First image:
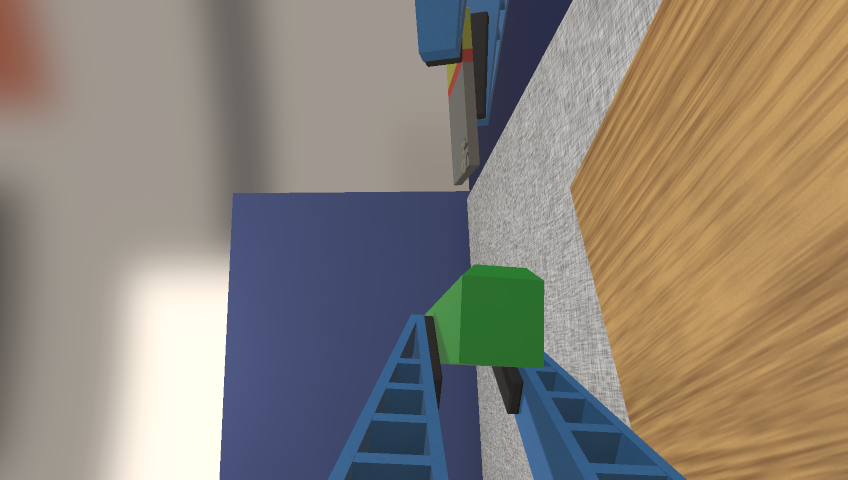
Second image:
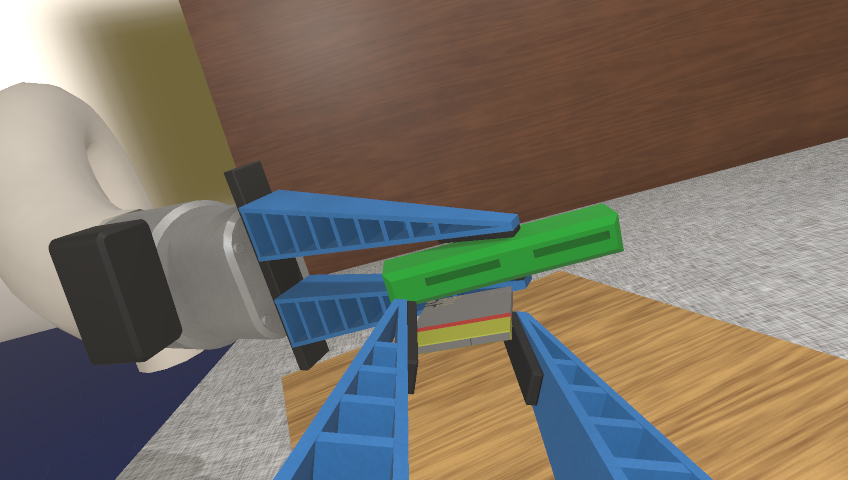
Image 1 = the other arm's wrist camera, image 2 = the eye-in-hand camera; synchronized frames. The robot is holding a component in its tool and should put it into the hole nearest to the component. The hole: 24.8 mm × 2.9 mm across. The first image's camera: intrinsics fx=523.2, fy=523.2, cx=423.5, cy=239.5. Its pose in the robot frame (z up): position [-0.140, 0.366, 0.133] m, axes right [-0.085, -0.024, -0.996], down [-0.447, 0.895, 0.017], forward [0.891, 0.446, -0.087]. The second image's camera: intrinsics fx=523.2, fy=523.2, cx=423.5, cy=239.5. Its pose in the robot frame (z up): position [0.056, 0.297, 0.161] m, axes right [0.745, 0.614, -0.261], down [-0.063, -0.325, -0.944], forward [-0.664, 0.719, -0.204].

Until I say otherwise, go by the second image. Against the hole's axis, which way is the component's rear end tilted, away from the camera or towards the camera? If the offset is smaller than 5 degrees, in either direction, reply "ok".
Towards

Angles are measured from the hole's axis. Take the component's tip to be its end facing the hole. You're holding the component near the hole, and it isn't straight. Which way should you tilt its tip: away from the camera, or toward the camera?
toward

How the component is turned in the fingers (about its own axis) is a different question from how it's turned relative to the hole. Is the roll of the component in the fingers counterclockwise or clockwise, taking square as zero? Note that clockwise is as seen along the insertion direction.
Counterclockwise

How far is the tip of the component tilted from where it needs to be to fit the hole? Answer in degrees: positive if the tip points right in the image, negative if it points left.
+10°

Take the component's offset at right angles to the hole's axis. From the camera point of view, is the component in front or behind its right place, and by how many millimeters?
In front, 2 mm

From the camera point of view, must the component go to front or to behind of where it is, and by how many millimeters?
To behind, 2 mm
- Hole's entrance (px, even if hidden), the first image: (470, 285)
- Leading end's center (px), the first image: (465, 176)
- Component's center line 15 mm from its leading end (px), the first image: (461, 109)
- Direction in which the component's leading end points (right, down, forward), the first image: [0.06, 1.00, -0.05]
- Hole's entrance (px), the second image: (462, 272)
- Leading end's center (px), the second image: (469, 297)
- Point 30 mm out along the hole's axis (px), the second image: (473, 312)
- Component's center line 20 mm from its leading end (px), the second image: (462, 323)
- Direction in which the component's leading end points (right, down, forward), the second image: [0.17, -0.22, 0.96]
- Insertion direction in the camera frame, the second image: [-0.03, -0.30, 0.95]
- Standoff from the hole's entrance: 24 mm
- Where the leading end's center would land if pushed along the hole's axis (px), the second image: (461, 267)
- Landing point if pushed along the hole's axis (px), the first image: (461, 285)
